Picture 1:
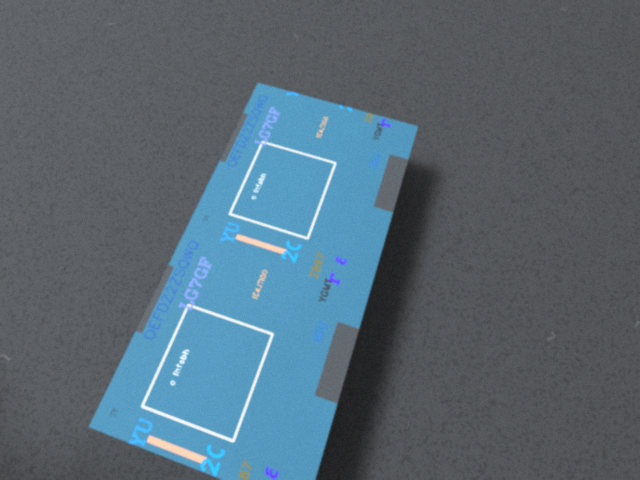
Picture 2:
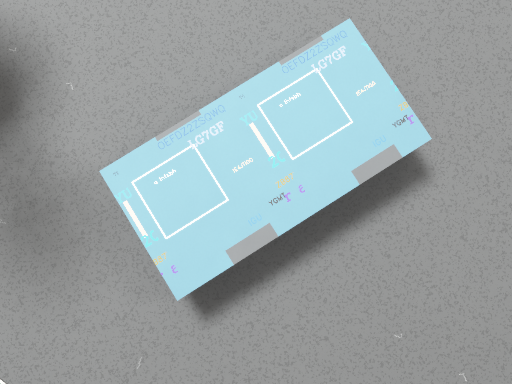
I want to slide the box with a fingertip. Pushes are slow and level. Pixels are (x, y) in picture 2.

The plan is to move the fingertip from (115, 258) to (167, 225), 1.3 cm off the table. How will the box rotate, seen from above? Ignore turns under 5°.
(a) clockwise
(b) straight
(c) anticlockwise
b
